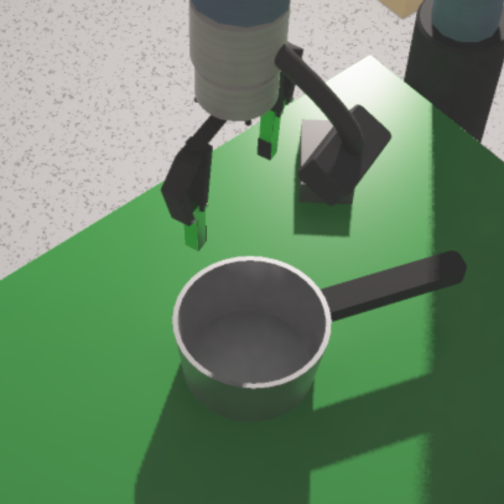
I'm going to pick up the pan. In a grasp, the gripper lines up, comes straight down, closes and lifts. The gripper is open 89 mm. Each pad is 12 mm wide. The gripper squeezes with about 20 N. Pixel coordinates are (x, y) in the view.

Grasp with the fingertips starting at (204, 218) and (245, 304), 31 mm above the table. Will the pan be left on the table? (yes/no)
no
